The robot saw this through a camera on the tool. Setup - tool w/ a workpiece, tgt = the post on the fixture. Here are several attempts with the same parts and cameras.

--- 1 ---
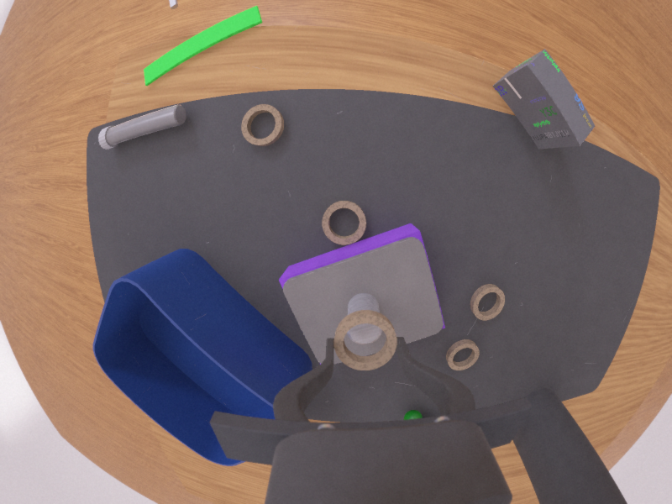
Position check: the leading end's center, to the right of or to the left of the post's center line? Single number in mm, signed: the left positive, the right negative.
0
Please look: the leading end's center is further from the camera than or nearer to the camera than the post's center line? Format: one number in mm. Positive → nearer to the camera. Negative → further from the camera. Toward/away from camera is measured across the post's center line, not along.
+3
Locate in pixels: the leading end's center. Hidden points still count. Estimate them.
[365, 337]
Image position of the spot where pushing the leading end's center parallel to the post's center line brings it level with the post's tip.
[364, 327]
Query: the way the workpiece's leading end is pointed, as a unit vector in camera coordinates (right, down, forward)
[0.08, -0.11, 0.99]
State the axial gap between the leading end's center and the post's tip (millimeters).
10 mm

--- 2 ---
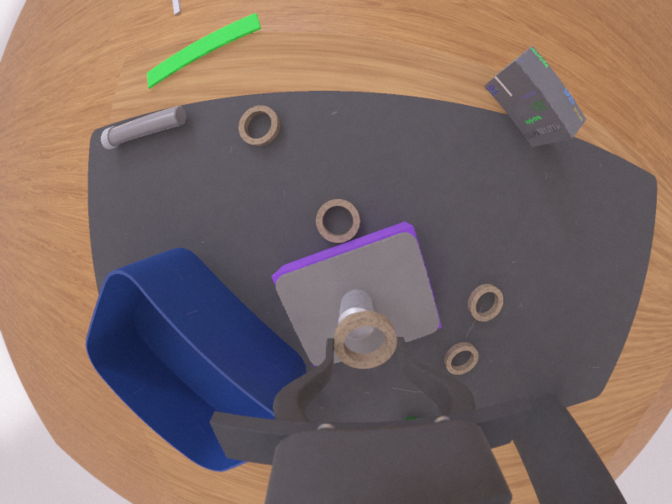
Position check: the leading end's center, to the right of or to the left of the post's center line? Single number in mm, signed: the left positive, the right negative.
-4
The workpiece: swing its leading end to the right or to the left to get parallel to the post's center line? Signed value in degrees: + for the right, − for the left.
+4
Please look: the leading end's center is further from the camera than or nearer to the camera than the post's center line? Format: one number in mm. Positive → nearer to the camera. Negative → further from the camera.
-3
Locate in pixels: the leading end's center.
[364, 336]
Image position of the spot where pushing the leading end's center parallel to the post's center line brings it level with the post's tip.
[364, 330]
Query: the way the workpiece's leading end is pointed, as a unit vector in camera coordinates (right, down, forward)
[0.01, -0.27, 0.96]
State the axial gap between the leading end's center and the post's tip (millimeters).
8 mm

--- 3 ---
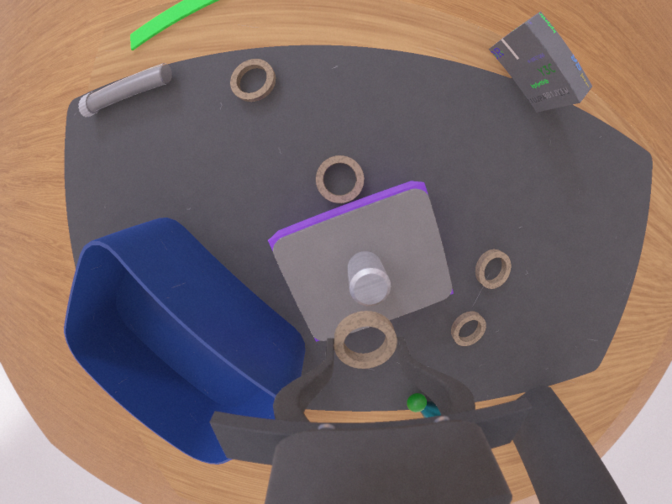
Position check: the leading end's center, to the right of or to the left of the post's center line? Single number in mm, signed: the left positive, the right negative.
+8
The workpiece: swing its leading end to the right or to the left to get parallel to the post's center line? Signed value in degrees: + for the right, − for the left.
0
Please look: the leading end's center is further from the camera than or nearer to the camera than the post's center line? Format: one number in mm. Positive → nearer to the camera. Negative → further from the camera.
-26
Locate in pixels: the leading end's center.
[364, 336]
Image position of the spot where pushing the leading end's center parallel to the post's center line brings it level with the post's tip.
[364, 336]
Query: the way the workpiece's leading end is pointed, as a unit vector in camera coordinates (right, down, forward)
[0.01, -0.28, 0.96]
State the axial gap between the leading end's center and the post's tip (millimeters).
0 mm

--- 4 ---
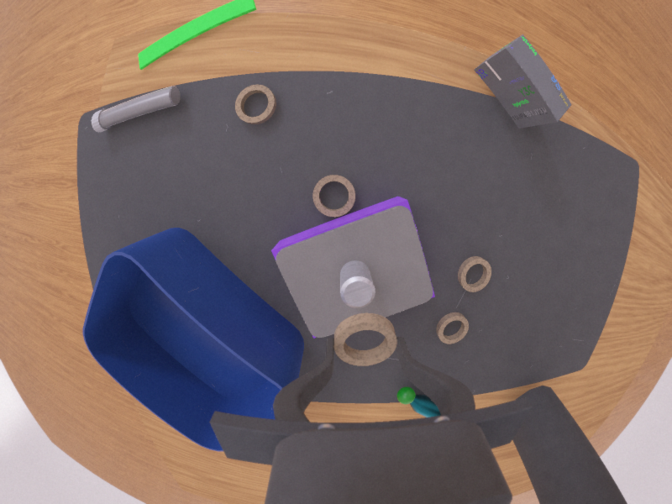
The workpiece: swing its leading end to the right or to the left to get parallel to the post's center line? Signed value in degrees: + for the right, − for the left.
-2
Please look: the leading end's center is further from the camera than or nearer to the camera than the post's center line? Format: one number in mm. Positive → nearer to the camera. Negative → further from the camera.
-14
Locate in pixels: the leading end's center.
[364, 335]
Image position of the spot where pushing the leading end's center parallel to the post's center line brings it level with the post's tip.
[361, 314]
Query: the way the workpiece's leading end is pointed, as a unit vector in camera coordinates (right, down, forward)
[0.01, -0.44, 0.90]
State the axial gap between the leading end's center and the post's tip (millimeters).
23 mm

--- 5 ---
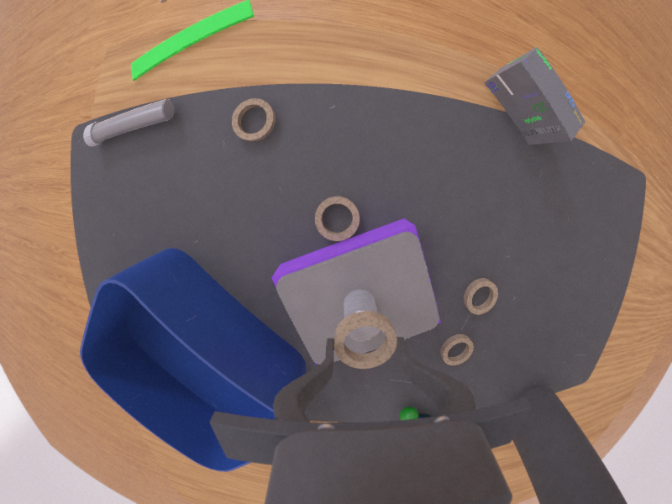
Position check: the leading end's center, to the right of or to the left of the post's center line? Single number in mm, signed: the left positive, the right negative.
0
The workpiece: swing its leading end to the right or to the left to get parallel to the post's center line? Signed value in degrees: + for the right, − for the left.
0
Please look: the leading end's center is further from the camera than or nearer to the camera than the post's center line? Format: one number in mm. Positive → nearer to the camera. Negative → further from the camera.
0
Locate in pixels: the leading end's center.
[364, 336]
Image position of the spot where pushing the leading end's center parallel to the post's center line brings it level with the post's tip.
[363, 328]
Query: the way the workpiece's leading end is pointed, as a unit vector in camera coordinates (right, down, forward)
[0.01, -0.27, 0.96]
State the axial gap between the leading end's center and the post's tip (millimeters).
9 mm
